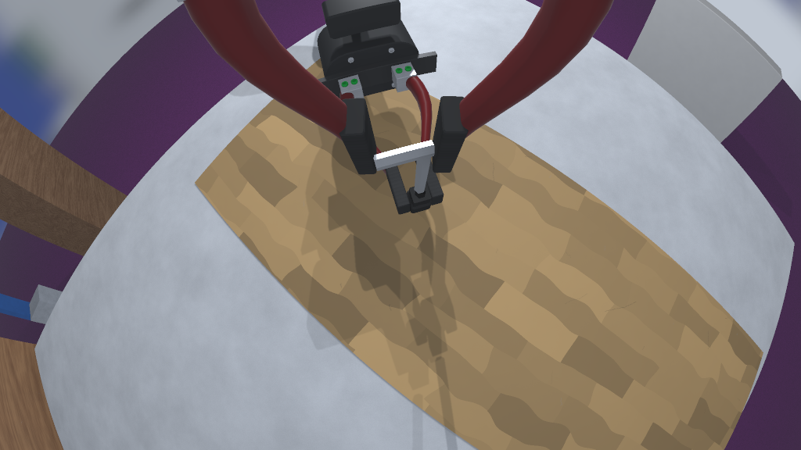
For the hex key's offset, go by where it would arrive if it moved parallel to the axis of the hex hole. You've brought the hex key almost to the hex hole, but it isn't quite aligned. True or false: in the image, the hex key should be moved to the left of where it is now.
False

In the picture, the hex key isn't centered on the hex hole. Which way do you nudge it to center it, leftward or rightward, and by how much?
Rightward, 1.0 mm

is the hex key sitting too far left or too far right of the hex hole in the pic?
too far left

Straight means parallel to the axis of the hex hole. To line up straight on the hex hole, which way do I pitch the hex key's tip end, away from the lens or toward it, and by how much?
Toward the lens, 2°

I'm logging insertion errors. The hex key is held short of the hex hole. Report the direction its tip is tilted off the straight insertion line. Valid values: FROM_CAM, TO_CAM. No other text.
FROM_CAM

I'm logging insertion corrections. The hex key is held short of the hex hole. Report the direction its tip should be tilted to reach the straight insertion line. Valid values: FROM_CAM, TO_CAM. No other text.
TO_CAM

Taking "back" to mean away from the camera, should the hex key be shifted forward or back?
forward
